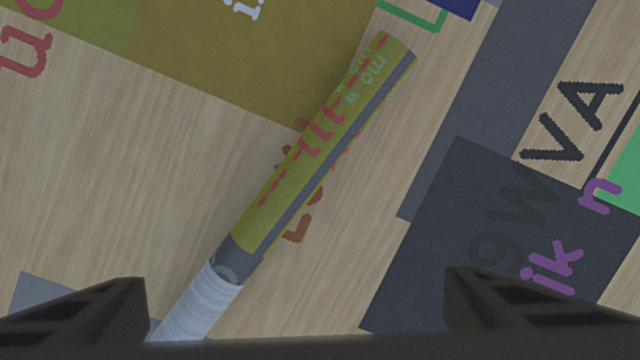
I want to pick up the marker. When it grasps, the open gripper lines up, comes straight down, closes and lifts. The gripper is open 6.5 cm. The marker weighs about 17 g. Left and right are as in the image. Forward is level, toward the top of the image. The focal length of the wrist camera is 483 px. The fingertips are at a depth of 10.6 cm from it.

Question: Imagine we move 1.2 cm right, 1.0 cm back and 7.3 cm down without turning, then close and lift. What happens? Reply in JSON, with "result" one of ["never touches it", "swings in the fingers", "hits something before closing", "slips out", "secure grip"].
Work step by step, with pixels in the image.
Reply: Open fingertips: (245, 228) and (420, 222)
Their height above the table: 0.3 cm
Way in: a finger hits the marker at (241, 257).
Answer: {"result": "hits something before closing"}

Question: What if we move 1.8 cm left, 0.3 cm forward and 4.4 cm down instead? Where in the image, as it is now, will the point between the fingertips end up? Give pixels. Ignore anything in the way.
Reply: (239, 219)

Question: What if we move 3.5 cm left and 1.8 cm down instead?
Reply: (158, 265)

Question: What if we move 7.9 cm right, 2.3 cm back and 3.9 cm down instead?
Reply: (552, 299)

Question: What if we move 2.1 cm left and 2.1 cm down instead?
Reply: (215, 259)

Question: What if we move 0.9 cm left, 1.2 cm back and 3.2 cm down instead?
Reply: (267, 280)

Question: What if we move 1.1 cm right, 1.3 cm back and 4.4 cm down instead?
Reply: (333, 266)

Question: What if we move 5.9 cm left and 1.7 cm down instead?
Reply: (60, 268)
